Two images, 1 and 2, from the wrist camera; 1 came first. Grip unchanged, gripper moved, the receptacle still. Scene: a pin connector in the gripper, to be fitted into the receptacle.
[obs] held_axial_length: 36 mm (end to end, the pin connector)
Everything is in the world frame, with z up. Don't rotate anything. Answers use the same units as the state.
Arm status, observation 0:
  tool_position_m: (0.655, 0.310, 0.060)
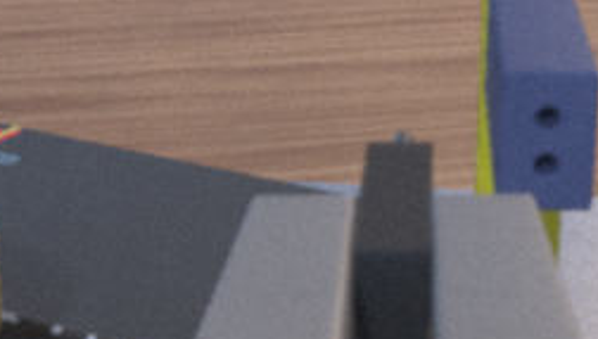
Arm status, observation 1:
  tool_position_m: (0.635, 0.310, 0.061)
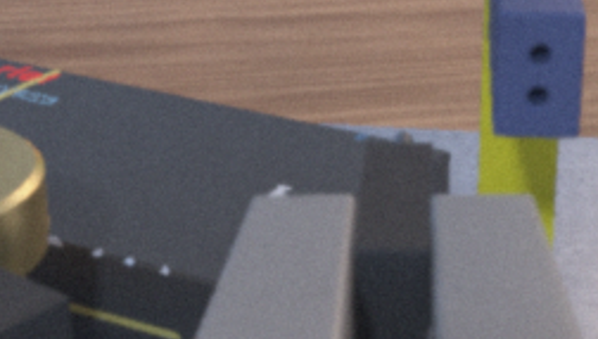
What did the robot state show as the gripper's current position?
(0.635, 0.310, 0.061)

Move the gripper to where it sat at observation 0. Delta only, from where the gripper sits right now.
(0.020, 0.000, -0.001)
